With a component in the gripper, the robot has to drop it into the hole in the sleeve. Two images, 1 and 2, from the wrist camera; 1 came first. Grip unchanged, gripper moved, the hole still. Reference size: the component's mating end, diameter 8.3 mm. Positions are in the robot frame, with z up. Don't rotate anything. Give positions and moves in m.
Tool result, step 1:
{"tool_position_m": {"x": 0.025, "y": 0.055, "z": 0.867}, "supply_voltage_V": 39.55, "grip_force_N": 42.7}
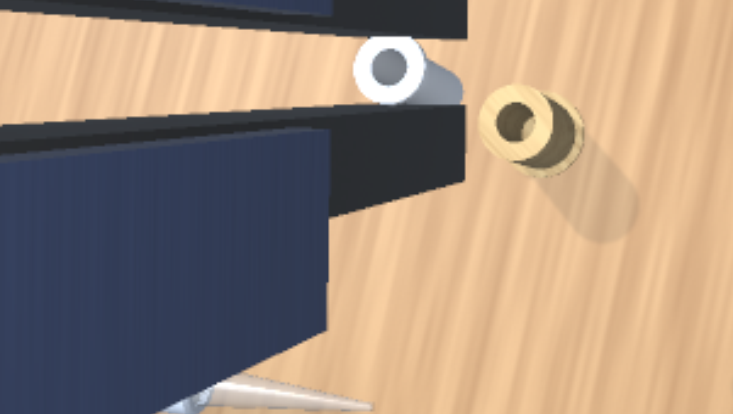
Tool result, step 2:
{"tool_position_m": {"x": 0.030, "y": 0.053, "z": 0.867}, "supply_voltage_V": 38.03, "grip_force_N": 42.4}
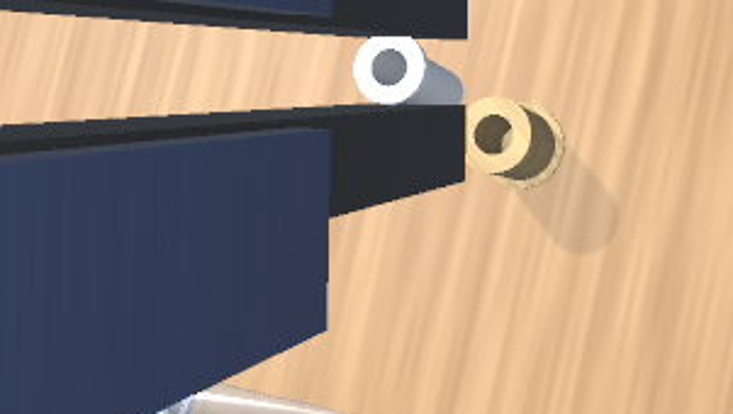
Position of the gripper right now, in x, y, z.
{"x": 0.030, "y": 0.053, "z": 0.867}
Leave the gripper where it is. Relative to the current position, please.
{"x": 0.000, "y": 0.000, "z": 0.000}
